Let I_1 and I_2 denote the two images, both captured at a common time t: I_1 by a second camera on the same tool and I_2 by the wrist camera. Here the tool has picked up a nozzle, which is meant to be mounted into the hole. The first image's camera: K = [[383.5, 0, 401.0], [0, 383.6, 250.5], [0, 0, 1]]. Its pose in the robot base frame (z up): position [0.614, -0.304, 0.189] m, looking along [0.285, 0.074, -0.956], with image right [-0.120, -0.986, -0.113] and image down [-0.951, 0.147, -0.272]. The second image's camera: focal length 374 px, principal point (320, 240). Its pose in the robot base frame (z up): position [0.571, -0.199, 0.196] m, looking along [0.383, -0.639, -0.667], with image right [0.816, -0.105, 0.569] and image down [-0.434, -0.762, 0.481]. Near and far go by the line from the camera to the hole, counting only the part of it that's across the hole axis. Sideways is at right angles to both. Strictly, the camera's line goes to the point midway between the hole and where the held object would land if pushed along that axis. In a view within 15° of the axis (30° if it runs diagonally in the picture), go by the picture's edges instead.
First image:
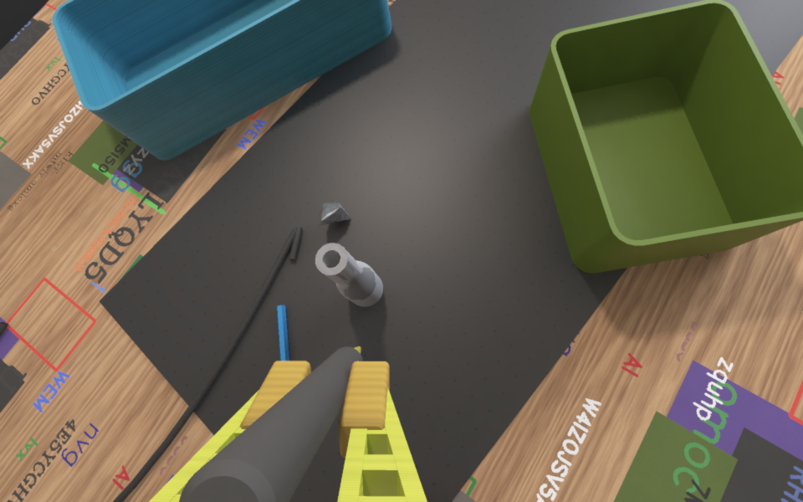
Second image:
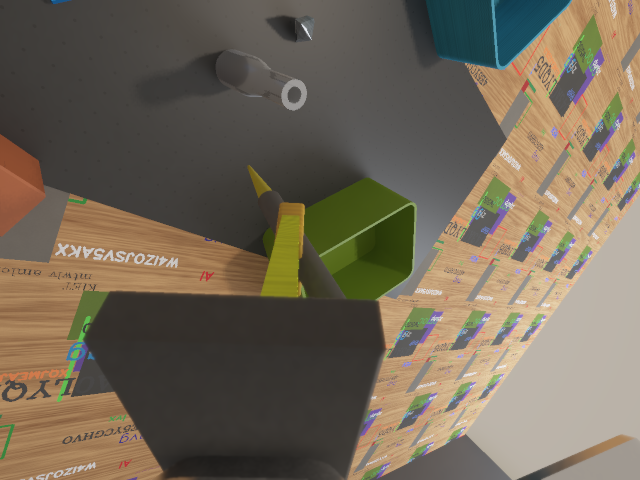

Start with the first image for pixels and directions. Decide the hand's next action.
Swing the nozzle's rear end 6 deg toward the top of the picture and 10 deg to the far side, pivoting on its tip. Move the nozzle 23.6 mm toward the top of the picture and 35.6 mm to the far side. Then guide it straight in.
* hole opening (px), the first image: (331, 258)
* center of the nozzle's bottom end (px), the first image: (359, 348)
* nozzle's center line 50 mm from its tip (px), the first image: (330, 383)
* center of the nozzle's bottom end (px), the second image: (248, 166)
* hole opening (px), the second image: (294, 95)
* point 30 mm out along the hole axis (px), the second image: (330, 110)
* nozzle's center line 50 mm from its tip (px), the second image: (290, 236)
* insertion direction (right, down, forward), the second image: [-0.57, -0.48, 0.67]
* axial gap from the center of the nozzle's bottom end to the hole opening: 23.6 mm
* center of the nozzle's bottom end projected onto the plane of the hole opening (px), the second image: (226, 149)
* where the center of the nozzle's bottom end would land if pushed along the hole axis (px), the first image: (371, 350)
